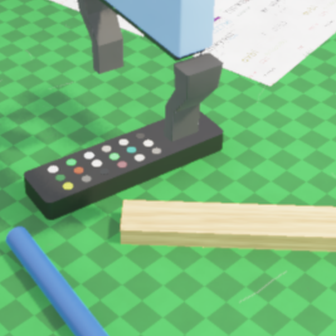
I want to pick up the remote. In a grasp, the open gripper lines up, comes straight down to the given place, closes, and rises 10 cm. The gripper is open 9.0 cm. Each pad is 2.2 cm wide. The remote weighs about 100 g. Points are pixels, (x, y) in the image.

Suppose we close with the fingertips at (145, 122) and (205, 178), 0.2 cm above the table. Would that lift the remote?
Yes
